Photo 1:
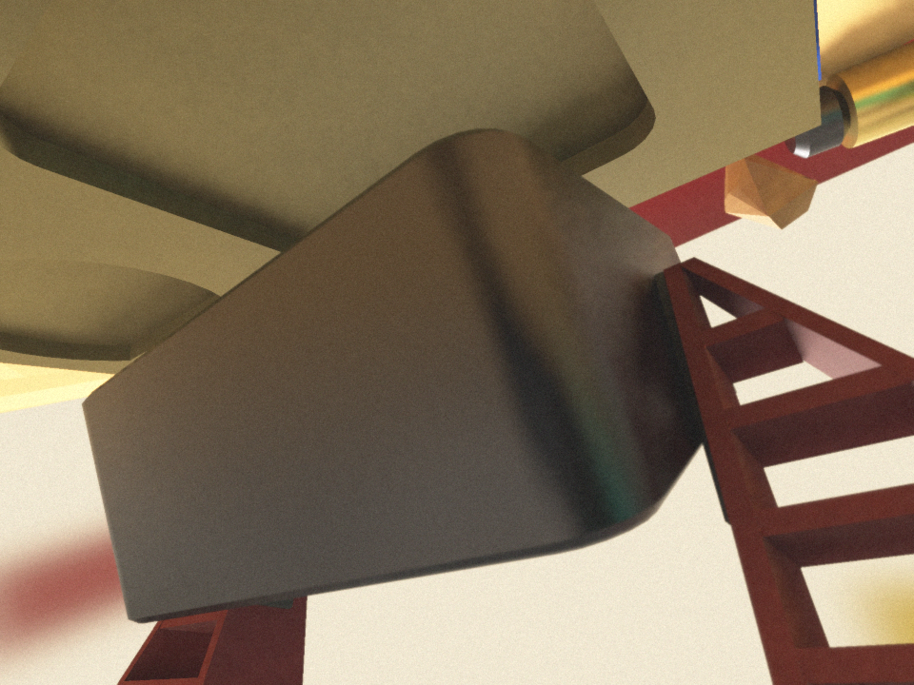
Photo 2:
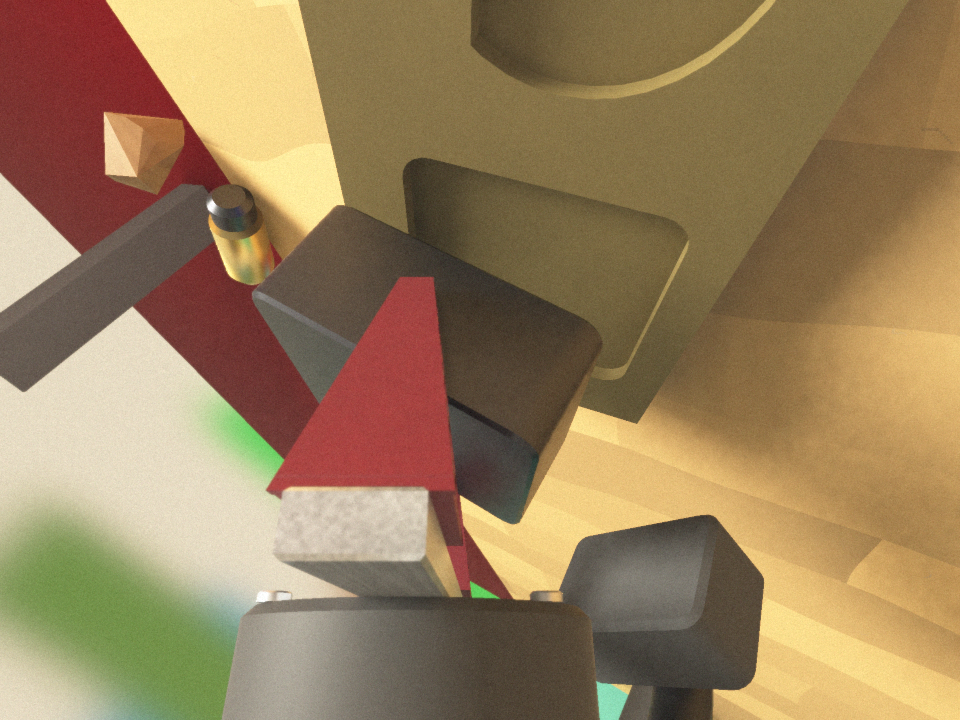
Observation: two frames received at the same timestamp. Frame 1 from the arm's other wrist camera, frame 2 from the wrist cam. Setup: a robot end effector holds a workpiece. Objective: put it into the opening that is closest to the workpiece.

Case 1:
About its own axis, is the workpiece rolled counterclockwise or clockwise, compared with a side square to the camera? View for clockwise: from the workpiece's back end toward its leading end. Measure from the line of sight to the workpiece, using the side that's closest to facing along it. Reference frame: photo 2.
Counterclockwise
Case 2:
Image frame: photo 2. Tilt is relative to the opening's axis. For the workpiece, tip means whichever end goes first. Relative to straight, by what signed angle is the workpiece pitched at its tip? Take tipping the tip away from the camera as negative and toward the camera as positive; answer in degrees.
+7°
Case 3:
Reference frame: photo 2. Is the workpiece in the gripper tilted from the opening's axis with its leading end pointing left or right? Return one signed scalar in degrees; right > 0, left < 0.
11
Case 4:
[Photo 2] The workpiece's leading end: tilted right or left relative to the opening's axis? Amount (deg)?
11° right
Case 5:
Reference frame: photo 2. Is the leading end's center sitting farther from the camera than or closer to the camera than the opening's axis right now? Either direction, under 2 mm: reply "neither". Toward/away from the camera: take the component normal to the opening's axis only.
neither
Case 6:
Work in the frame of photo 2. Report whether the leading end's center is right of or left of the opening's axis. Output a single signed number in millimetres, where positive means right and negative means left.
-9.2
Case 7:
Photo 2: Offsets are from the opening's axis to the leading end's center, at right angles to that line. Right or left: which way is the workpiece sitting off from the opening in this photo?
left
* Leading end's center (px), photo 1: (412, 309)
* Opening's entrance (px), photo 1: (359, 137)
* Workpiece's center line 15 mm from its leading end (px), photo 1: (448, 418)
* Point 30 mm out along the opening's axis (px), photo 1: (381, 362)
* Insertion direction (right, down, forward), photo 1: [-0.14, -0.95, 0.29]
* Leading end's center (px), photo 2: (464, 338)
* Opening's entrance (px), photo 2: (527, 287)
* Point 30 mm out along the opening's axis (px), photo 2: (489, 387)
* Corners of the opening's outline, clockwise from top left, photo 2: (399, 150), (699, 225), (619, 385), (418, 325)
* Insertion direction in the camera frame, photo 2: [0.32, -0.80, 0.51]
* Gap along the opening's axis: 21.0 mm
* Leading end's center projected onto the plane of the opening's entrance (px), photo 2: (492, 272)
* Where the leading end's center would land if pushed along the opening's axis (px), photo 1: (395, 173)
